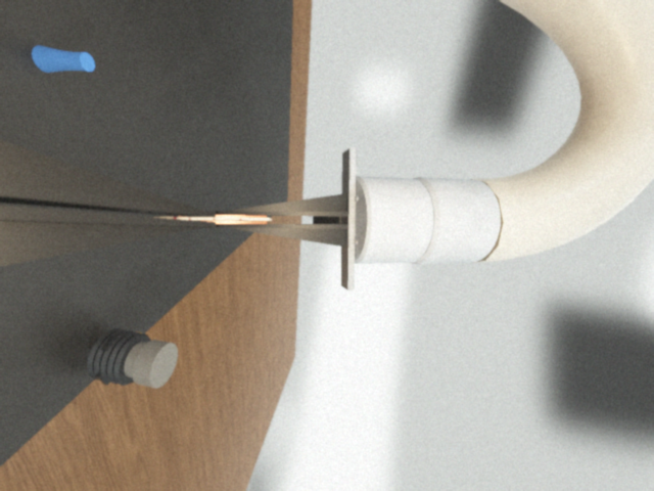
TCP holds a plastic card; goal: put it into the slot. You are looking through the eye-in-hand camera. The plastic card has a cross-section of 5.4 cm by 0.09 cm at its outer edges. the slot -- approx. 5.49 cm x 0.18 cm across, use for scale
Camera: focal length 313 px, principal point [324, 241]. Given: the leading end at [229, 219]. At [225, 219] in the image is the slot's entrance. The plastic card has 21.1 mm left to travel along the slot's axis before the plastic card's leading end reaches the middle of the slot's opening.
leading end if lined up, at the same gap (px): [229, 219]

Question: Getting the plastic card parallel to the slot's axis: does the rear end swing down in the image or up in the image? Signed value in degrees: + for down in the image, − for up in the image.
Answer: 0
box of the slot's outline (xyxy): [183, 217, 262, 220]
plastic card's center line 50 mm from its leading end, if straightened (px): [242, 219]
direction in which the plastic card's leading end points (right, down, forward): [-0.15, -0.07, 0.99]
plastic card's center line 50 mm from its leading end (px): [213, 219]
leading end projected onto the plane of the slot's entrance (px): [225, 219]
